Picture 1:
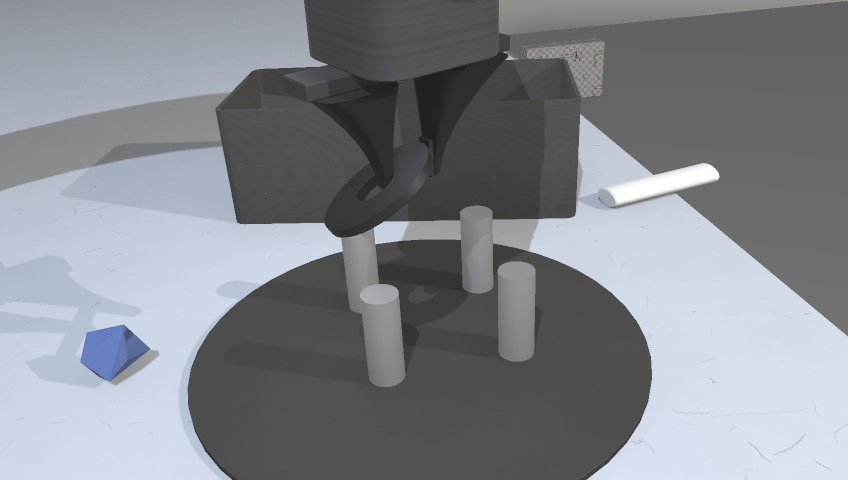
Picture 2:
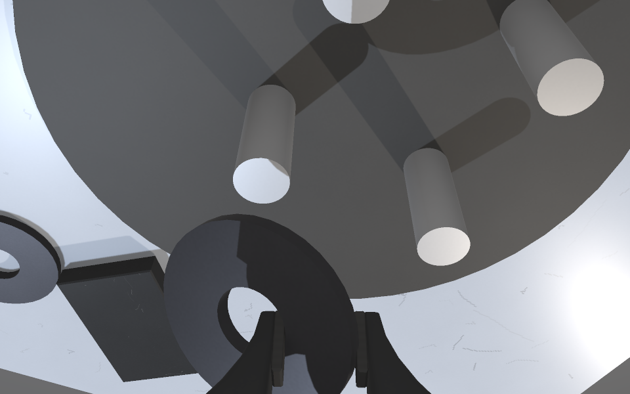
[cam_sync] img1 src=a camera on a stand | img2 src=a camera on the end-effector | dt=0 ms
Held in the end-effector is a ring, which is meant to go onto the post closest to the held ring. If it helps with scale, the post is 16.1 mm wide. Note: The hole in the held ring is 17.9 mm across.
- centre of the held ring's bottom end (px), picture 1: (381, 192)
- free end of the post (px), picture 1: (379, 293)
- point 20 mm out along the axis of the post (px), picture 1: (375, 251)
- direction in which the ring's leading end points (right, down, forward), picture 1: [0.57, 0.70, 0.44]
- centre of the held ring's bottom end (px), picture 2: (260, 315)
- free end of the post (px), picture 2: (261, 181)
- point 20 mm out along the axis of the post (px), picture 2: (254, 228)
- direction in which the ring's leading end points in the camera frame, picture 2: [0.46, -0.31, 0.83]
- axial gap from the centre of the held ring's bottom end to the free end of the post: 0.046 m
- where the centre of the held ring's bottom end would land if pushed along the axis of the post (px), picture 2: (273, 190)
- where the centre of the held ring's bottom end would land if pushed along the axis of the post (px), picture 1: (390, 294)
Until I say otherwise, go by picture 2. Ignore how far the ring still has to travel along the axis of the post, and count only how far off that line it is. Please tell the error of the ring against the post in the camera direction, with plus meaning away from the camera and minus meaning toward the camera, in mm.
+3 mm
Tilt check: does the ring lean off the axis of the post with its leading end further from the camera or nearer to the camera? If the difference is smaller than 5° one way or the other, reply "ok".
further
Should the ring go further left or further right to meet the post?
left
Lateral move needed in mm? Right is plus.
-4 mm
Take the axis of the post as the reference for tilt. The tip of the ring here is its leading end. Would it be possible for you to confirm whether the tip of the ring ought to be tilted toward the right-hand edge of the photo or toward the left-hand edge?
It ought to be tilted toward the left-hand edge.
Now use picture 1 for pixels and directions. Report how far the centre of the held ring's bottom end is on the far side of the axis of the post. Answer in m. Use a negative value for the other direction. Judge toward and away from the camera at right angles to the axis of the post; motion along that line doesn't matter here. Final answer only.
-0.001
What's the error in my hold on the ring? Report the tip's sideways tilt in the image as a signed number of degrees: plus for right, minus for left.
32°
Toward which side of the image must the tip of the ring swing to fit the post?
Left
